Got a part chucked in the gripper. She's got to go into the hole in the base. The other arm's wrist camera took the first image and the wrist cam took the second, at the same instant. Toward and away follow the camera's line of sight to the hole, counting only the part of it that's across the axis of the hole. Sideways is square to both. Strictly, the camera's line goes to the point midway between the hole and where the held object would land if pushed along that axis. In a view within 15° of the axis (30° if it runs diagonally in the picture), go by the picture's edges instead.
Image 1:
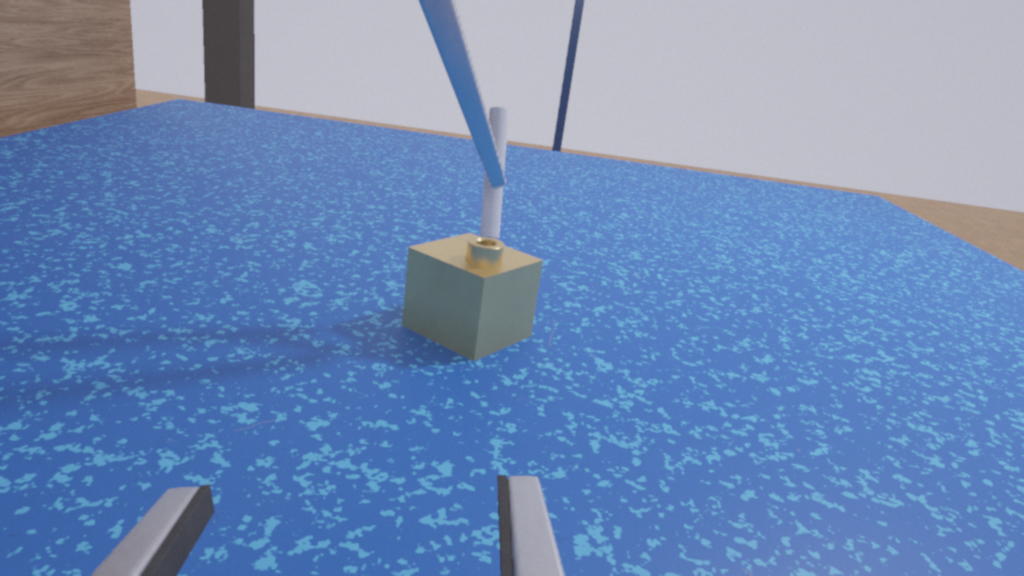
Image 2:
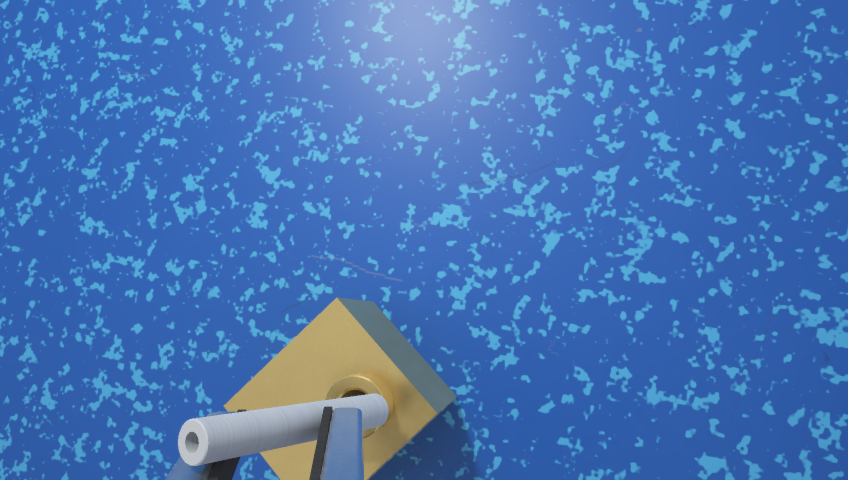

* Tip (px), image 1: (489, 237)
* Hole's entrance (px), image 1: (486, 242)
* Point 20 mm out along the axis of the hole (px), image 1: (491, 202)
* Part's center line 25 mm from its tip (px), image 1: (493, 185)
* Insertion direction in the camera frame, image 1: [-0.13, 0.92, 0.37]
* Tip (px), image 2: (375, 410)
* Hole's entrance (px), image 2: (354, 407)
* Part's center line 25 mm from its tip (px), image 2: (315, 420)
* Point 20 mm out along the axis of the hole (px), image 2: (331, 417)
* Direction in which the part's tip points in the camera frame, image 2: [0.54, 0.12, 0.84]
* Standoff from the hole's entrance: 5 mm
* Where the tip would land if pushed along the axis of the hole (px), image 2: (379, 407)
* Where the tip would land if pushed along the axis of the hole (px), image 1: (488, 247)
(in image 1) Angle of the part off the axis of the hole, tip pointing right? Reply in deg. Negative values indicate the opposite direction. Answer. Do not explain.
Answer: +3
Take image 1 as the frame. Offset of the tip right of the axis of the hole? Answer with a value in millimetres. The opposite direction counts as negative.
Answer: +1
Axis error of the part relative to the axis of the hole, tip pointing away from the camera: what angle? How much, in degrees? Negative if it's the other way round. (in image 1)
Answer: -21
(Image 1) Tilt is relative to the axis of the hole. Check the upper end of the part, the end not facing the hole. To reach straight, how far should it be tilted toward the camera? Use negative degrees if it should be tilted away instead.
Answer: 21°
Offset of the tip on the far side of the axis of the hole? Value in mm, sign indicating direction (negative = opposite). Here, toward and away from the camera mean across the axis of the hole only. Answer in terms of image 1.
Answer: -8
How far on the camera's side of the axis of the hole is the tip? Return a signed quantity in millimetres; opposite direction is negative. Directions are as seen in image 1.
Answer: +8
